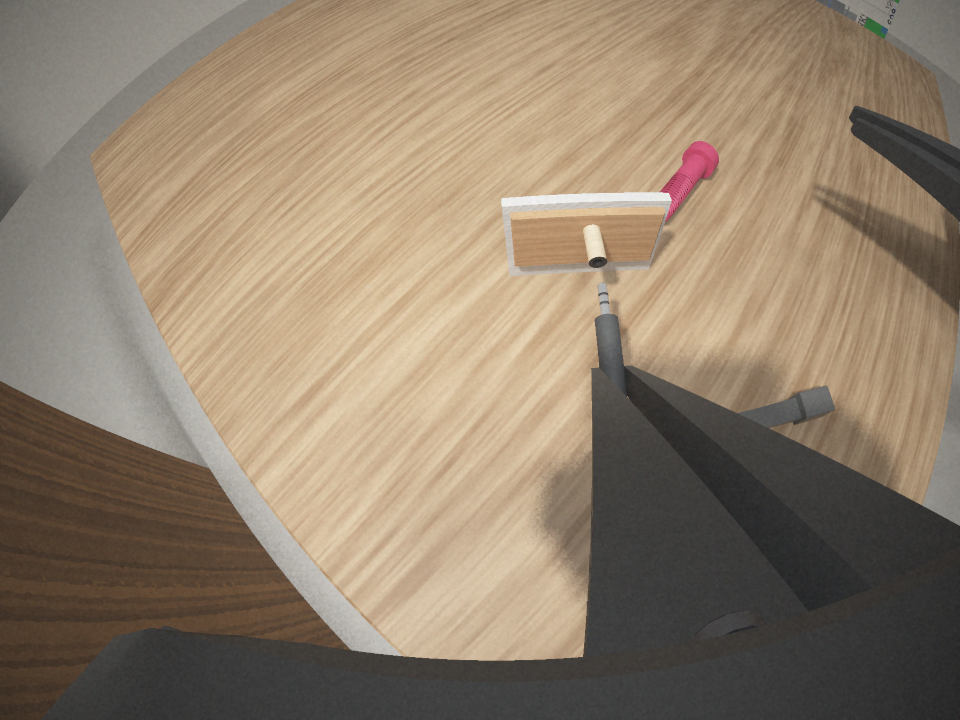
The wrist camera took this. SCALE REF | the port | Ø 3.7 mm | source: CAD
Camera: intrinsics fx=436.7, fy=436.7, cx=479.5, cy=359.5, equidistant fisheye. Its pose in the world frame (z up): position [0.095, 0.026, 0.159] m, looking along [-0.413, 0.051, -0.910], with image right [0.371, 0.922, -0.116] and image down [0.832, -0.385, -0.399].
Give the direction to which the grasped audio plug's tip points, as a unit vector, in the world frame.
[-0.92, 0.39, 0.01]

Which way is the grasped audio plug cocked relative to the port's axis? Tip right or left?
right

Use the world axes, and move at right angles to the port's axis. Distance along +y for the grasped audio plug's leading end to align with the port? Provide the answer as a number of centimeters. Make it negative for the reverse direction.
0.0

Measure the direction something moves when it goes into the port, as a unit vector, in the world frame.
[-0.93, 0.36, 0.00]

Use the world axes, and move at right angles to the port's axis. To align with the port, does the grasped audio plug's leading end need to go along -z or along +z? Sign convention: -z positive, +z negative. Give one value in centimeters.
-0.3

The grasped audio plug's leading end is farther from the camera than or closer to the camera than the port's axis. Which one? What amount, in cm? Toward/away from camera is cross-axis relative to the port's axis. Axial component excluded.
farther, 0.3 cm

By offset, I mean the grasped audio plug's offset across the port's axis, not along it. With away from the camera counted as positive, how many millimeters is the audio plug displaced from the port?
3 mm

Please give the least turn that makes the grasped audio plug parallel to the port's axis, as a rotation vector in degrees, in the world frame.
[0, 0, 2]

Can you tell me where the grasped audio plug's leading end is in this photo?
(601, 284)

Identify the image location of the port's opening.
(598, 262)

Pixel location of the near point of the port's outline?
(597, 259)

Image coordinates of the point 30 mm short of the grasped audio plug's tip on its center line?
(611, 363)

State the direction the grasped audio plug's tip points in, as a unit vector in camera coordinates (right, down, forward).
[0.02, -0.92, 0.39]

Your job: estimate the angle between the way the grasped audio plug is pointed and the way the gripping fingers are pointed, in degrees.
53 degrees

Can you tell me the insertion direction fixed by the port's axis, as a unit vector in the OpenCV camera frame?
[-0.01, -0.91, 0.40]

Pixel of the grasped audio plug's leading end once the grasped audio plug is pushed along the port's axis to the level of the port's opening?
(598, 266)
